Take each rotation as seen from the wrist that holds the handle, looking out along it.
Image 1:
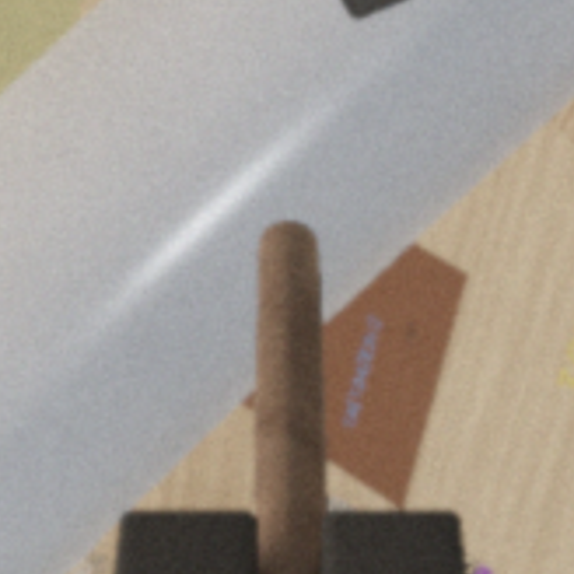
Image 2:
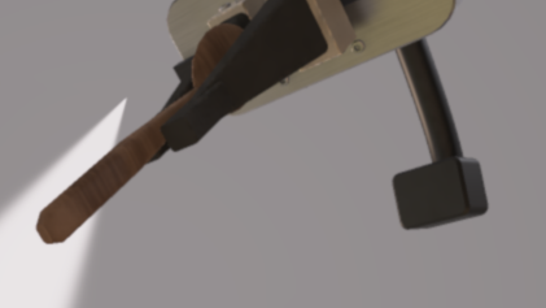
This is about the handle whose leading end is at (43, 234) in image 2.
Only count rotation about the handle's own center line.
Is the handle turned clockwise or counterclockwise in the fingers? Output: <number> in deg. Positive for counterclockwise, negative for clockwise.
4
